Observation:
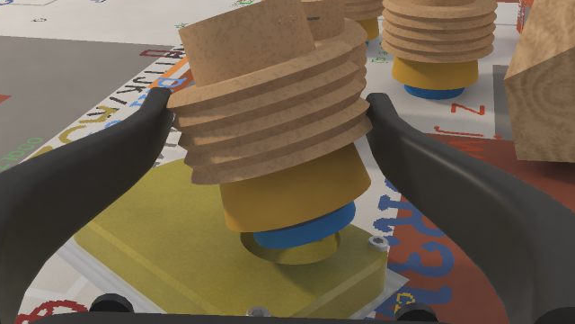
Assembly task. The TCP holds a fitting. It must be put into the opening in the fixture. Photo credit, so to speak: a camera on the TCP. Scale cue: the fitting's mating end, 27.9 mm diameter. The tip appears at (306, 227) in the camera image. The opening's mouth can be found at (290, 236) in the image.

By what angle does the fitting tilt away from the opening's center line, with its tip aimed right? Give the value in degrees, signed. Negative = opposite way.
20
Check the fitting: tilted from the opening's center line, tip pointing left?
no
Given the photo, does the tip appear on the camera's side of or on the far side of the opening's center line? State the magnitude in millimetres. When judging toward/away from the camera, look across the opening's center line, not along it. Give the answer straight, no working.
8.1 mm to the camera's side
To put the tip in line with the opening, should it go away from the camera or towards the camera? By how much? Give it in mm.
8.1 mm away
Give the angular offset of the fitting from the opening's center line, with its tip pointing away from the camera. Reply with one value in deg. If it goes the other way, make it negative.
-12
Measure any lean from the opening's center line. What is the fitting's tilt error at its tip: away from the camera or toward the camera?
The tip is off by 12° toward the camera.
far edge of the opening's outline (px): (291, 211)
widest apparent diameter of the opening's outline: 101 px
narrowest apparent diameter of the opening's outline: 52 px
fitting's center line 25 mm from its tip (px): (278, 137)
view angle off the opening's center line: 59°
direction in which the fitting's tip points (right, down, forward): [0.30, 0.95, 0.09]
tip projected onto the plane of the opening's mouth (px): (305, 252)
